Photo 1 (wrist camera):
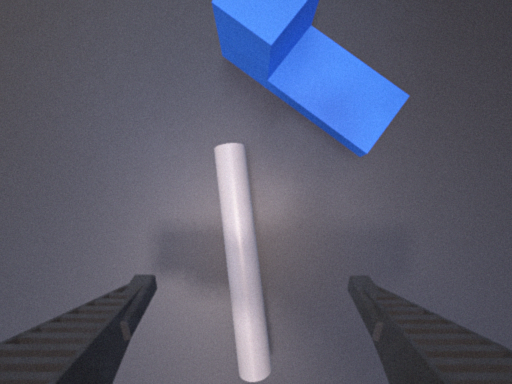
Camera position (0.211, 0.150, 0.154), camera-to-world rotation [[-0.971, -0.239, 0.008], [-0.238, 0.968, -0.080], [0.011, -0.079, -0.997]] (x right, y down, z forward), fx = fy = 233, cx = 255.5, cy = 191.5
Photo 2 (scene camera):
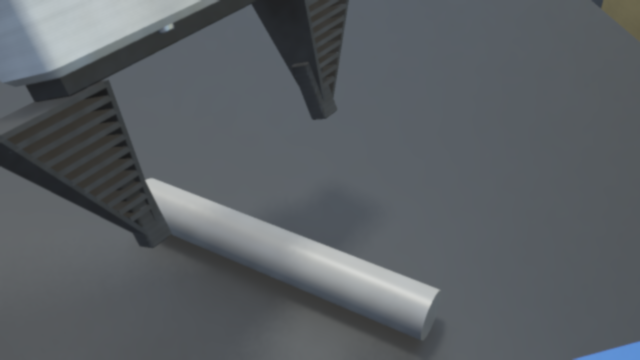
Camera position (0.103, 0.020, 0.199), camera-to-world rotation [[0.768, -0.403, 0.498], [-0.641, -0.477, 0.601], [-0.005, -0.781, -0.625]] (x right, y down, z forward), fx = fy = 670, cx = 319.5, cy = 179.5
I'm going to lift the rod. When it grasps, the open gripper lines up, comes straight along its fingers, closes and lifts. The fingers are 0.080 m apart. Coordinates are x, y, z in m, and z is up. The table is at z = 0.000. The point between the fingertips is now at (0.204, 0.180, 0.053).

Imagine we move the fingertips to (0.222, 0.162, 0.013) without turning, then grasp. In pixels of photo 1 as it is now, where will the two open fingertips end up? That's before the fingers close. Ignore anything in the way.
(164, 225) and (298, 226)

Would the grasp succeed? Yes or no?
Yes
